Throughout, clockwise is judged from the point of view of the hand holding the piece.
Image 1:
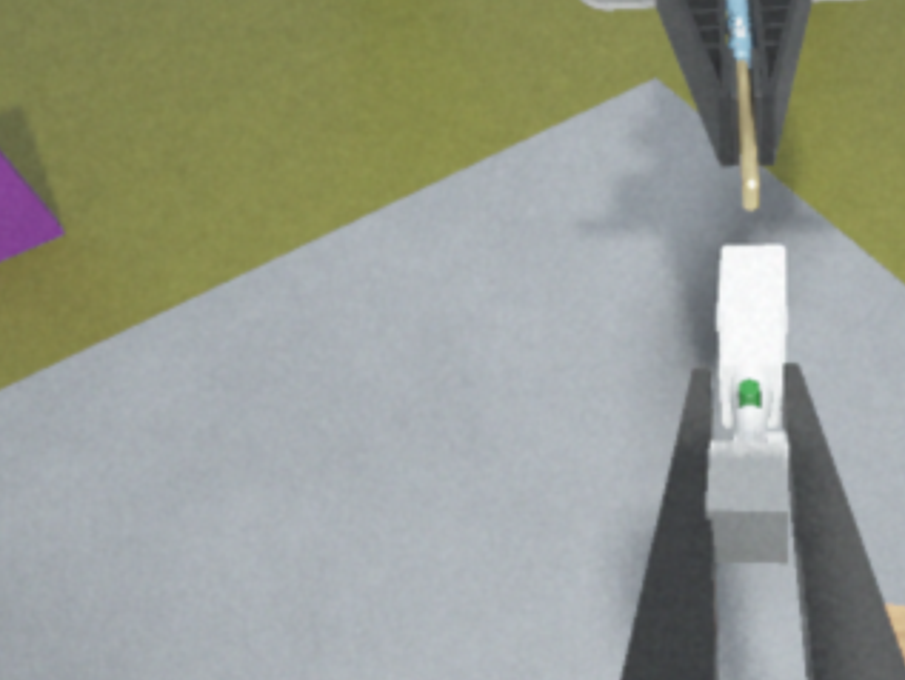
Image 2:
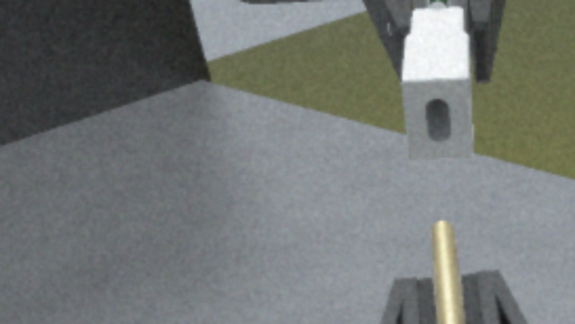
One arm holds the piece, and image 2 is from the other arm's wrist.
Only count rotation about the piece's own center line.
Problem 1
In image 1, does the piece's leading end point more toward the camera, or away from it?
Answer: away
